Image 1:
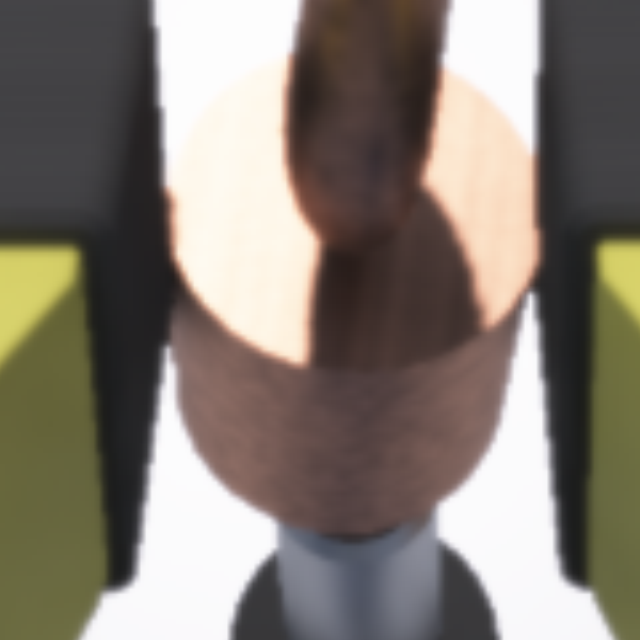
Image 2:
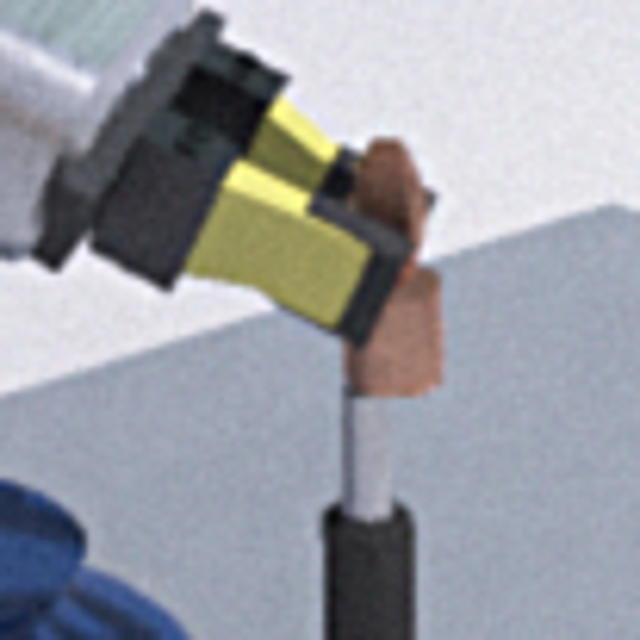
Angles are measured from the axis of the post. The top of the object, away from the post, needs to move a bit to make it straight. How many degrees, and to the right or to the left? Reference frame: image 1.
4° to the left

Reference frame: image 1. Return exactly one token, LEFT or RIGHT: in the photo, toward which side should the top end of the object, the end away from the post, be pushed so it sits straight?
LEFT

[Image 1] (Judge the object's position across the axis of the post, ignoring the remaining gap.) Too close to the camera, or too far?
Too far.

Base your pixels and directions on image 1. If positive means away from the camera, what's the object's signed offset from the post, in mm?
+5.0 mm

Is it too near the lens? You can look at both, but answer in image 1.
No
